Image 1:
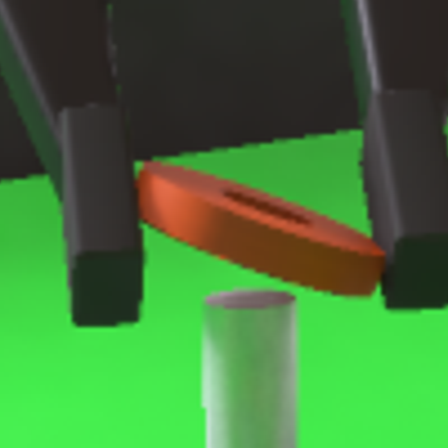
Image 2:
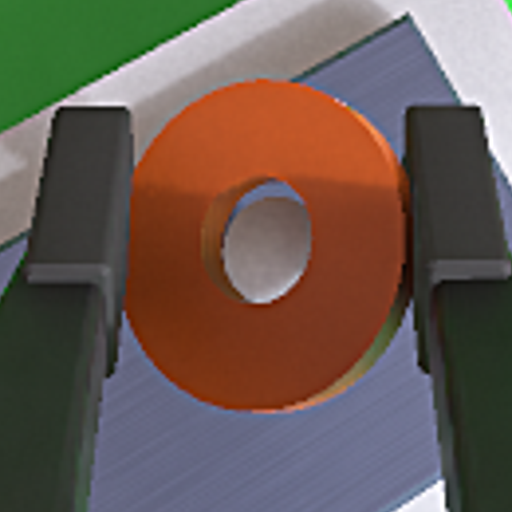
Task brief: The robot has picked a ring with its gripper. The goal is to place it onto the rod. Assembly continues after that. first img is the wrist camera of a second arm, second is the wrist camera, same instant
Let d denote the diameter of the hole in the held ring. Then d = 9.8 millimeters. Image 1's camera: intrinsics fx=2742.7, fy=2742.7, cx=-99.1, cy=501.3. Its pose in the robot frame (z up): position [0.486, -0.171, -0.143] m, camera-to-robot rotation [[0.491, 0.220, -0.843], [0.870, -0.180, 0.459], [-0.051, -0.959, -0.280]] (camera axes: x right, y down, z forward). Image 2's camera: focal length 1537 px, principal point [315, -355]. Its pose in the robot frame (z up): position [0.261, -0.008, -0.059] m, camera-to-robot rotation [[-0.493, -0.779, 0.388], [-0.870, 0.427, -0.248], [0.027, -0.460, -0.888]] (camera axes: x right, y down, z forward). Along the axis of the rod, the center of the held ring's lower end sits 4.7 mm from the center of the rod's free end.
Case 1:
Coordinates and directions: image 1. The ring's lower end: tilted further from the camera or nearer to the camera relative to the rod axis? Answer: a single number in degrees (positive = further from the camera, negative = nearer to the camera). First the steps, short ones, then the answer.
If it were straight, the ring would be seen about 79° from end-on
It's seen about 83° from end-on
Its upper end leans 83 - 79 = 4° further from the camera, so its lower end points nearer to the camera
So: -4
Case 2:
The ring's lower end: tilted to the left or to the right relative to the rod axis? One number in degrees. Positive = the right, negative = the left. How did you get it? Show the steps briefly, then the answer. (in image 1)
Lower end at [249, 251]
10 mm back along its center line: [286, 154]
If it were straight, that would be at [247, 148]
The difference has a component of 38.4 px to the right
At about 10.53 px/mm, that's 38.4 / 10.53 = 3.6 mm
Its upper end leans asin(3.6 / 10) = 21° that way, so its lower end points to the left
So: -21
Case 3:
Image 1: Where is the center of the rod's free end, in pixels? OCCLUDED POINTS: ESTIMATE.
[249, 298]
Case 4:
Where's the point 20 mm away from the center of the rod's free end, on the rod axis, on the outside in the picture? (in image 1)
[246, 93]
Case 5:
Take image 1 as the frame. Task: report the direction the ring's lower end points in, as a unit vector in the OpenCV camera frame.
[-0.32, 0.91, 0.25]
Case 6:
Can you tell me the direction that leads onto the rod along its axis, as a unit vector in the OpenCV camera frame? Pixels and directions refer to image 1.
[0.05, 0.96, 0.28]
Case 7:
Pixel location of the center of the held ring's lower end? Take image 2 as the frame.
[275, 243]
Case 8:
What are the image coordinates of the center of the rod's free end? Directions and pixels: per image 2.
[276, 251]
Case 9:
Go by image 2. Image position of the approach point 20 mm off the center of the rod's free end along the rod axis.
[277, 222]
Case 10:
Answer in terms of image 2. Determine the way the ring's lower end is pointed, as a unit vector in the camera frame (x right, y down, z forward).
[0.34, 0.42, 0.84]
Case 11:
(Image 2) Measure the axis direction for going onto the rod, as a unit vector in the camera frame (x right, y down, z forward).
[-0.03, 0.46, 0.89]
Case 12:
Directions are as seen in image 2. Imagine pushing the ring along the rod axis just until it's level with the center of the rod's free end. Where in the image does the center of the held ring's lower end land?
[275, 249]
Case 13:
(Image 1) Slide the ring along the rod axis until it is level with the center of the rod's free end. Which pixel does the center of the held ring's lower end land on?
[250, 299]
